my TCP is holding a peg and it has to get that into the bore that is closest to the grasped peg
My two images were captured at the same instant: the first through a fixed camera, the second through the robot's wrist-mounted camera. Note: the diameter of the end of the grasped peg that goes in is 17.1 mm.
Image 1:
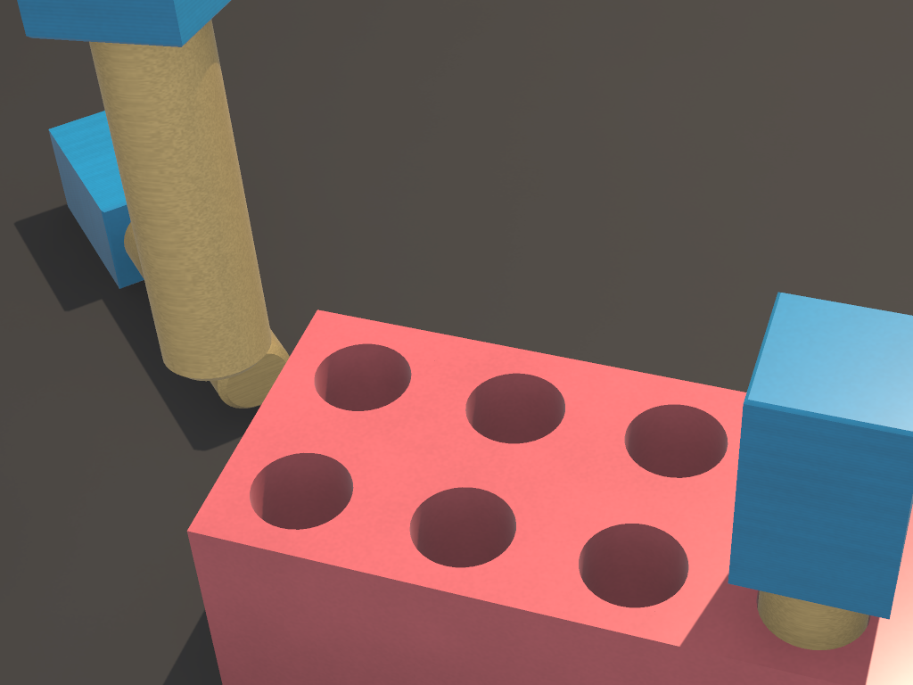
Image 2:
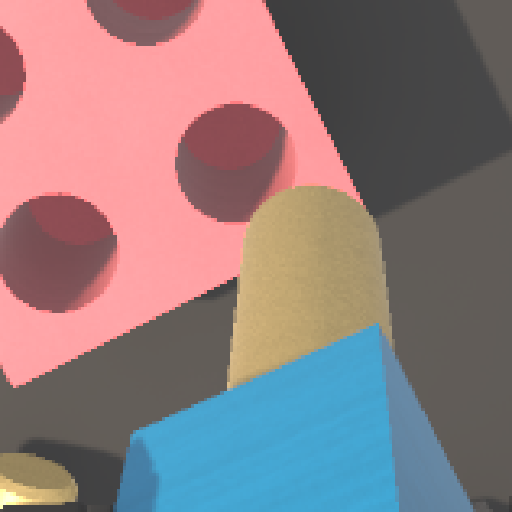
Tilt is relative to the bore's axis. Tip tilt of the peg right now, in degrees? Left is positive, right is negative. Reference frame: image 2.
-4°
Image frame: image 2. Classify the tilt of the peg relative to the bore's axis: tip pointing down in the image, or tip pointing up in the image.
up
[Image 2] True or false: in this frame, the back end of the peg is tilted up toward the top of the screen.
False
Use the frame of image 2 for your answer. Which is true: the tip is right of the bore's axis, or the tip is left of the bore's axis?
right
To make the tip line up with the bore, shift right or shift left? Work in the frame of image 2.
left
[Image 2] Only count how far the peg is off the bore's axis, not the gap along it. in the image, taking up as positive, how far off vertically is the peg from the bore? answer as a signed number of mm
-4 mm
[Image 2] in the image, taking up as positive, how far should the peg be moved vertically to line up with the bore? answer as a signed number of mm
+4 mm
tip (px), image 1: (218, 354)
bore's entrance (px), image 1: (301, 490)
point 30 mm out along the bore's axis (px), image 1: (280, 361)
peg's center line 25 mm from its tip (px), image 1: (189, 215)
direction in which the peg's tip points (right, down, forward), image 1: [0.10, 0.83, 0.56]
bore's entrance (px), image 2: (236, 163)
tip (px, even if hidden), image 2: (311, 246)
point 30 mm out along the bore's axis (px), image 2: (242, 206)
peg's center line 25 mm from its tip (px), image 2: (312, 330)
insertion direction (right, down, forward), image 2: [-0.07, -0.14, 0.99]
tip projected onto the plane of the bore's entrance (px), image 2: (294, 191)
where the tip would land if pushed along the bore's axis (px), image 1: (247, 505)
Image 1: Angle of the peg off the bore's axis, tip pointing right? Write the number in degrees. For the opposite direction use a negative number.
1
